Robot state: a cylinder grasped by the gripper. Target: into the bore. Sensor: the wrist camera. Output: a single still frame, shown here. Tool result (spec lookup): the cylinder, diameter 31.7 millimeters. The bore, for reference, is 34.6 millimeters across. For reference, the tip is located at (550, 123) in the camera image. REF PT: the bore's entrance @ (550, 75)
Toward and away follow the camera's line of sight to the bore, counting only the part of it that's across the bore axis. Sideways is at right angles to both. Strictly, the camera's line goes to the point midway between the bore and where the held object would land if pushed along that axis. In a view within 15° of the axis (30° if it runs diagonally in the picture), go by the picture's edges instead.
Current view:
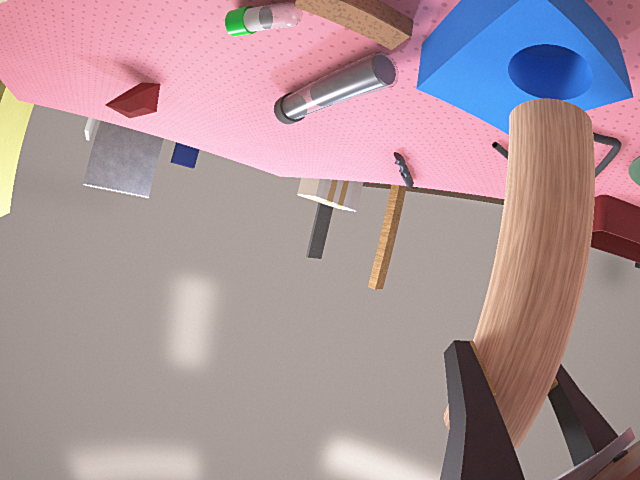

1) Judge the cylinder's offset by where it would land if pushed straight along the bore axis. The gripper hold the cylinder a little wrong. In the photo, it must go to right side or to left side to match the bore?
Right side
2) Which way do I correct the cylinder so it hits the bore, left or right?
right
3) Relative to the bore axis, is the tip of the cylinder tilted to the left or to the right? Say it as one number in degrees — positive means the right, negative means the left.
-1.3
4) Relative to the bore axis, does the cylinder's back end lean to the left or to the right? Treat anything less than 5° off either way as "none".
none
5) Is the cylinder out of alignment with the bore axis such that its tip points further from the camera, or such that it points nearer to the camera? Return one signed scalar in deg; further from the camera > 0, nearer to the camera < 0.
0.1
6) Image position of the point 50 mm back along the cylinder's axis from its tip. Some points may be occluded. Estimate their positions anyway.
(539, 269)
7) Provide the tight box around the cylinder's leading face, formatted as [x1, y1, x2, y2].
[509, 98, 591, 143]
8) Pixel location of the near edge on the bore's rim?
(546, 44)
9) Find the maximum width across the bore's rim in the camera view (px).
86 px
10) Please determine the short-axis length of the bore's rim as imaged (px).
55 px
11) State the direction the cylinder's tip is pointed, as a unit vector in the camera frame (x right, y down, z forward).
[0.21, -0.98, -0.02]
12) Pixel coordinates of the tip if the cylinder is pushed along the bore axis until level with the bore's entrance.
(547, 76)
